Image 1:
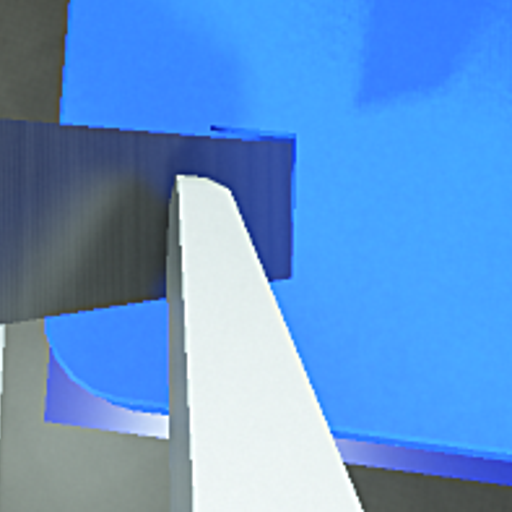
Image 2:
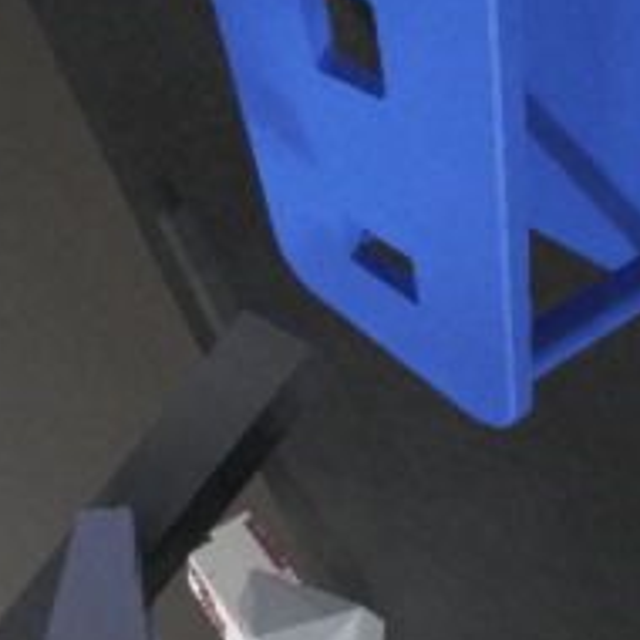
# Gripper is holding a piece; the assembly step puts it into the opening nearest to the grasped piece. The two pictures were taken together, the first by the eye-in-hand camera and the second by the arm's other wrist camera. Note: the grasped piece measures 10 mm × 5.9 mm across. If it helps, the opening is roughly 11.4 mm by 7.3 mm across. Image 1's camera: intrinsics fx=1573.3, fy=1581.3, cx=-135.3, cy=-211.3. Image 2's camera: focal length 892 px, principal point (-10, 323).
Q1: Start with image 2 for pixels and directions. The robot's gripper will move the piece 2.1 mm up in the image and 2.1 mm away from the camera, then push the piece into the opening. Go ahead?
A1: Not yet. Tilt the piece's back end 20 deg up in the image and 7 deg toward the camera, pivoting on its tip. Then make that move, and guide it straight in.
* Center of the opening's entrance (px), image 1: (250, 195)
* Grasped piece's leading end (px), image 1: (255, 207)
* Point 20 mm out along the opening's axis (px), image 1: (255, 155)
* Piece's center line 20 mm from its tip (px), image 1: (162, 210)
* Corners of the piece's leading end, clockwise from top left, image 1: (217, 140), (291, 143), (293, 278), (218, 272)
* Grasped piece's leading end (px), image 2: (291, 336)
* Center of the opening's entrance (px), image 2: (379, 259)
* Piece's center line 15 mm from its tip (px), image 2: (205, 446)
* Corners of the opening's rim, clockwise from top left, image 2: (340, 212), (412, 259), (419, 307), (349, 259)
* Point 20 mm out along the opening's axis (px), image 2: (226, 354)
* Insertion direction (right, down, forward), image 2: [0.85, -0.53, 0.03]
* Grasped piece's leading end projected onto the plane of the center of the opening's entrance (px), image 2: (397, 270)
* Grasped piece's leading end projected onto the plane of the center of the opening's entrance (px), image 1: (252, 230)
